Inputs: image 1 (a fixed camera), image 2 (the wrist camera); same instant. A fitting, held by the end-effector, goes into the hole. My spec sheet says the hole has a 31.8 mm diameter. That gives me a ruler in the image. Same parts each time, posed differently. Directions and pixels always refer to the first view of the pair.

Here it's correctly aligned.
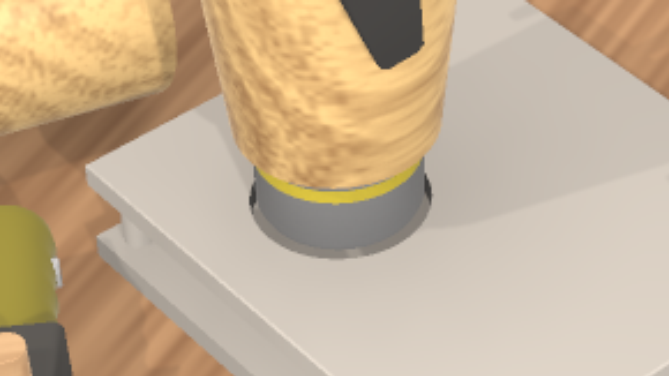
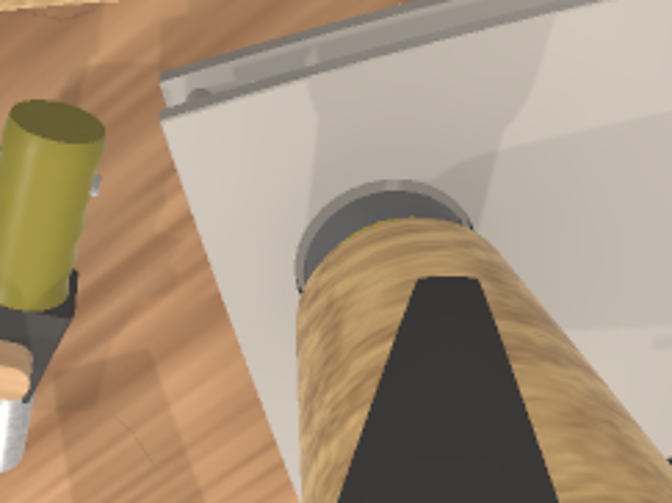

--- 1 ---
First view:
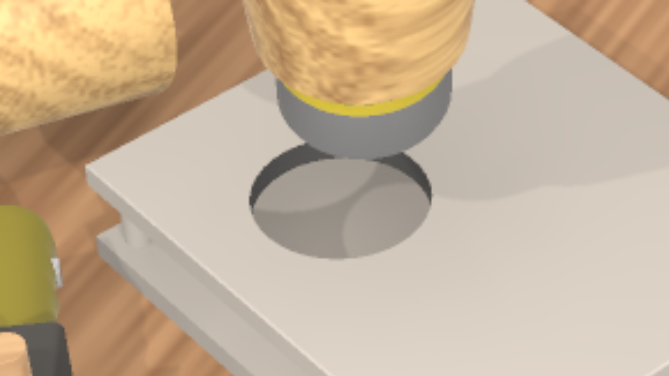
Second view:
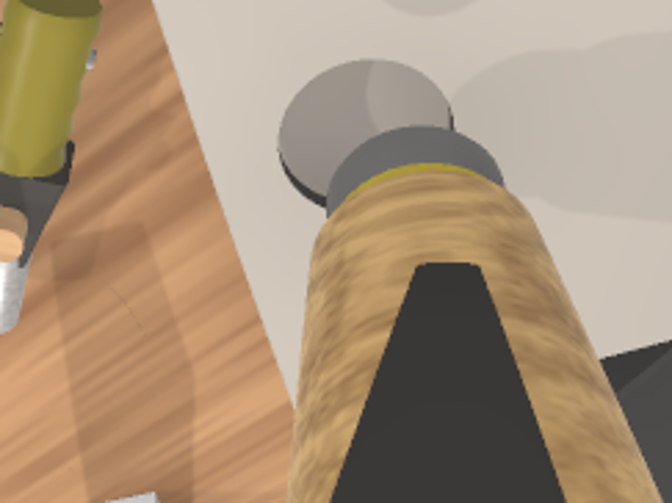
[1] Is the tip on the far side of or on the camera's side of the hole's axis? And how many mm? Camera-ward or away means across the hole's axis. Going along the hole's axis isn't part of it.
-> far side, 2 mm
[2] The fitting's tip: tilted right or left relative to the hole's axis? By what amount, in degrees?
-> 0 degrees
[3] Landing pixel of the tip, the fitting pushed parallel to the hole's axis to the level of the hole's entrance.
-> (368, 187)
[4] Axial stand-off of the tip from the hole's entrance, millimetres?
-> 20 mm
